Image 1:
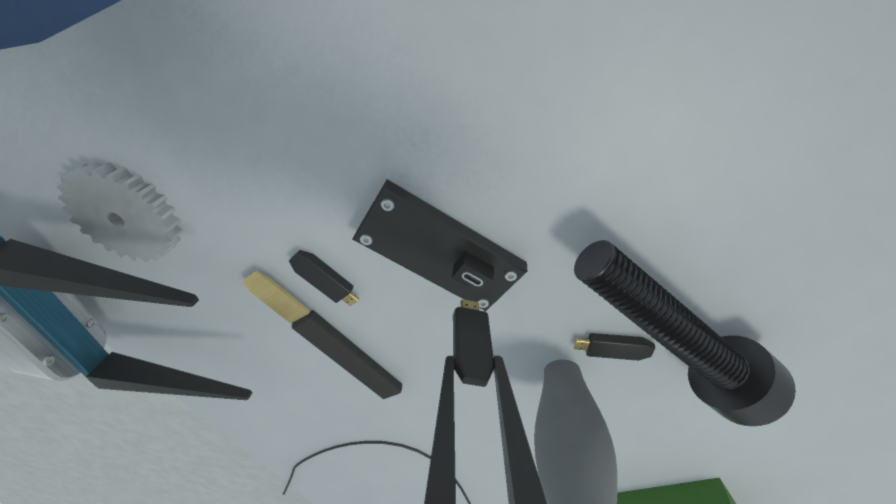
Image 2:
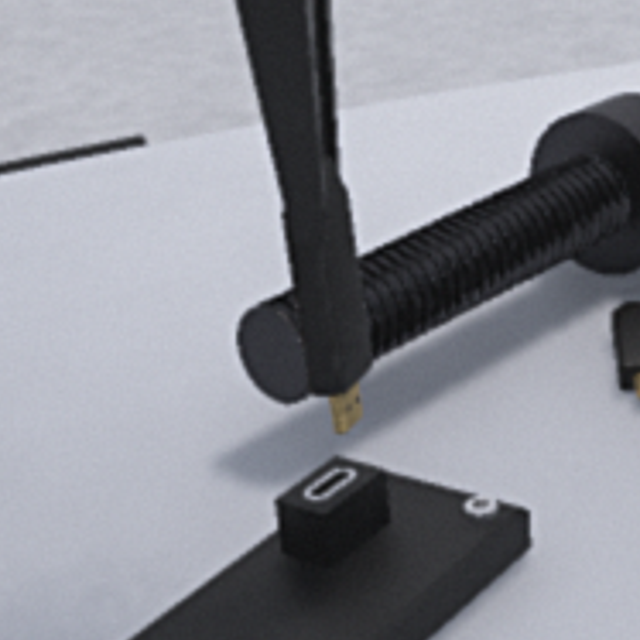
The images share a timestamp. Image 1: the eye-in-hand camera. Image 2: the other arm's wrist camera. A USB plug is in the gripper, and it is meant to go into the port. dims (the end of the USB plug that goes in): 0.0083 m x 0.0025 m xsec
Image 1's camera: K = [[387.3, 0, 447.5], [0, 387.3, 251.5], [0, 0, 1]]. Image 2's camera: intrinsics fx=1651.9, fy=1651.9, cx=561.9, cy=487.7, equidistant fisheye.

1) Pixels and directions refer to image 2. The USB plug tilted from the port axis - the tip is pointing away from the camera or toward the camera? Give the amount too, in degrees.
Toward, 7 deg
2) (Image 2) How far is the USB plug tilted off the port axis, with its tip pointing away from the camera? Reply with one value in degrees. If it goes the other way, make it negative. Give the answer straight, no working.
-7
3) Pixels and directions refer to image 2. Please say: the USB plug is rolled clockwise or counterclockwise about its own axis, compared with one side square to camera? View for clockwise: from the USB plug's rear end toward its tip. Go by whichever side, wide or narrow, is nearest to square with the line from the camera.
Clockwise
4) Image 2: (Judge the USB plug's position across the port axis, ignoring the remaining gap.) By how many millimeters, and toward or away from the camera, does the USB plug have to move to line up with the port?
1.0 mm away from the camera.
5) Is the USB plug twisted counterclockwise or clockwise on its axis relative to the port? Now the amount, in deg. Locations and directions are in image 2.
Counterclockwise, 18 deg
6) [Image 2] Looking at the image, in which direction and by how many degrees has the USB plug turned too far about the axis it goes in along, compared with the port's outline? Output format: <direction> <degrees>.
counterclockwise 18
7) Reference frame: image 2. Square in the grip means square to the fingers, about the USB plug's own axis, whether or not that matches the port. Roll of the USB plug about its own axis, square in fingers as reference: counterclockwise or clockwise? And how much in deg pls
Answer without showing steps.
Clockwise, 14 deg
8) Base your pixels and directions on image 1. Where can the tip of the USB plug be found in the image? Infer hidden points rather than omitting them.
(469, 302)
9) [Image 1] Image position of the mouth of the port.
(472, 279)
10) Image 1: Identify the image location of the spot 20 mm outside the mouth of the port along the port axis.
(469, 312)
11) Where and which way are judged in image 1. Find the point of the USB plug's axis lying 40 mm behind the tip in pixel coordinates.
(475, 381)
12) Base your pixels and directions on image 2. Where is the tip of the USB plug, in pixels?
(349, 424)
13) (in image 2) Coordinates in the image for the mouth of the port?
(330, 483)
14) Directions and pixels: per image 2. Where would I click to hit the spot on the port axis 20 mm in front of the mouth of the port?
(315, 366)
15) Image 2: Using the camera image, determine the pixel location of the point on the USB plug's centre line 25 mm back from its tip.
(324, 264)
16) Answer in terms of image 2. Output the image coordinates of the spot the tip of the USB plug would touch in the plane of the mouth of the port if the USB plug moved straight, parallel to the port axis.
(356, 483)
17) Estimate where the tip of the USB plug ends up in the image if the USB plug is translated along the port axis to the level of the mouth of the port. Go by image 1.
(471, 286)
